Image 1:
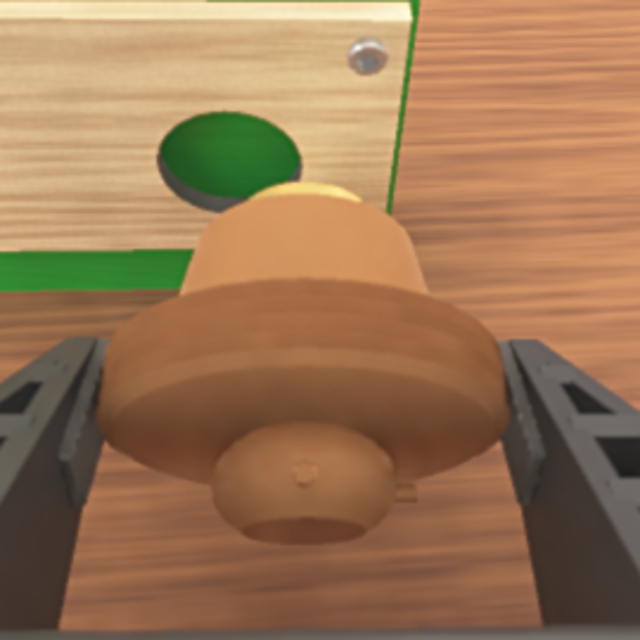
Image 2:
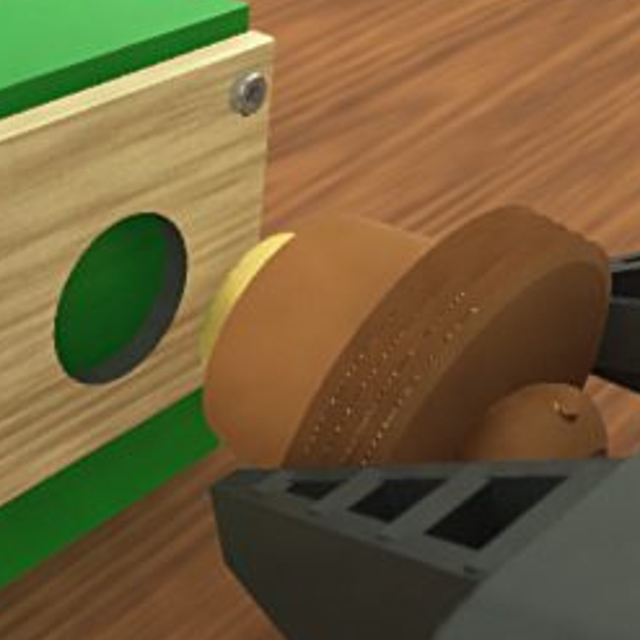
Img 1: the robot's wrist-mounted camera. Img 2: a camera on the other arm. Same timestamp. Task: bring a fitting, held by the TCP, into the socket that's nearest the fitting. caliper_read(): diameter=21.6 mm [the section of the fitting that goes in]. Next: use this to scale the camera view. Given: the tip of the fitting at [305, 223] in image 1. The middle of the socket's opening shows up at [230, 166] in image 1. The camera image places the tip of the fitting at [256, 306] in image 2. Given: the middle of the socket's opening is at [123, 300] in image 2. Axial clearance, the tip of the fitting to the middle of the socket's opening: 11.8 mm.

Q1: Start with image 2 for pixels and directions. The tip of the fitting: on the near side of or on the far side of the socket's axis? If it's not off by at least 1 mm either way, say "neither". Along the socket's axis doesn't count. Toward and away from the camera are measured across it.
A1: far side

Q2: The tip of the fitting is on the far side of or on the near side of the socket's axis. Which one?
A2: far side
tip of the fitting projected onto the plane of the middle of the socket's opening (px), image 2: [188, 271]
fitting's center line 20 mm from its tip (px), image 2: [378, 386]
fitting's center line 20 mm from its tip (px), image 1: [304, 339]
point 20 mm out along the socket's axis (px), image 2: [243, 366]

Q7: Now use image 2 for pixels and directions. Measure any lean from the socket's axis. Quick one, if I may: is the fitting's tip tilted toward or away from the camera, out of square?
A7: Toward

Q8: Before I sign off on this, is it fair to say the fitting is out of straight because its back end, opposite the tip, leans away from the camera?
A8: Yes

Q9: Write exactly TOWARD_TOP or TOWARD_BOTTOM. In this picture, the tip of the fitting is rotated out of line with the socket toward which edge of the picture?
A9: TOWARD_TOP

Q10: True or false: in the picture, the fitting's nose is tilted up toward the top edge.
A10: True
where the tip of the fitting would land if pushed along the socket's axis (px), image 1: [303, 168]
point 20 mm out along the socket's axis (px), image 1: [224, 264]
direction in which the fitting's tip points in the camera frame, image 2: [-0.72, -0.50, 0.48]

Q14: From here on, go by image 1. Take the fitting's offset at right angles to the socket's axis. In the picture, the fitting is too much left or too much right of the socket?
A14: Too much right
